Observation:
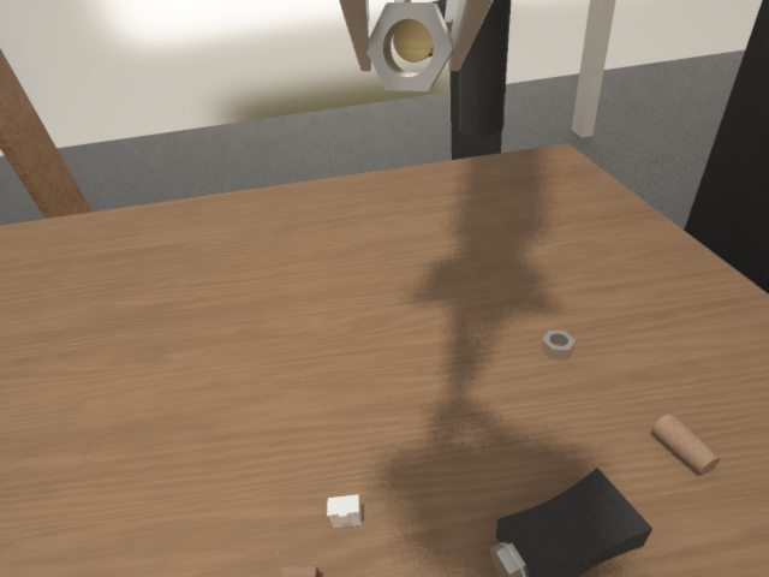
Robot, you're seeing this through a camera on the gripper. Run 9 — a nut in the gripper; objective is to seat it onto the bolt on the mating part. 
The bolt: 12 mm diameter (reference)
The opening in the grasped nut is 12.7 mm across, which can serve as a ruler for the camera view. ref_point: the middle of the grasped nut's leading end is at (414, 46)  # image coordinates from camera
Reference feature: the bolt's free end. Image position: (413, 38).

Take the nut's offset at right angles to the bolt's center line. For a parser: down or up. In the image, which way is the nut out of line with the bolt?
down
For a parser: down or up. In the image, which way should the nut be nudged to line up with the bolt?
up
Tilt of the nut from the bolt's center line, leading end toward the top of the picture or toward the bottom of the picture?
down
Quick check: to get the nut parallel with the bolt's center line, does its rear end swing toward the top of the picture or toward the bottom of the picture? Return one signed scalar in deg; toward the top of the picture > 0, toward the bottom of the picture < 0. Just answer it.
-3
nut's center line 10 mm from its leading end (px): (407, 48)
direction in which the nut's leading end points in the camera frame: [0.21, -0.51, 0.84]
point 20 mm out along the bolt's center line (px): (400, 46)
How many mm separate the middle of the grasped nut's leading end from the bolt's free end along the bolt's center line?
Unclear when looking along the axis: about 0 to 12 mm. A side view would settle it.
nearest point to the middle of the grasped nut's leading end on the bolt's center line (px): (413, 38)
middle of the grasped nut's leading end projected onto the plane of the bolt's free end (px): (414, 46)
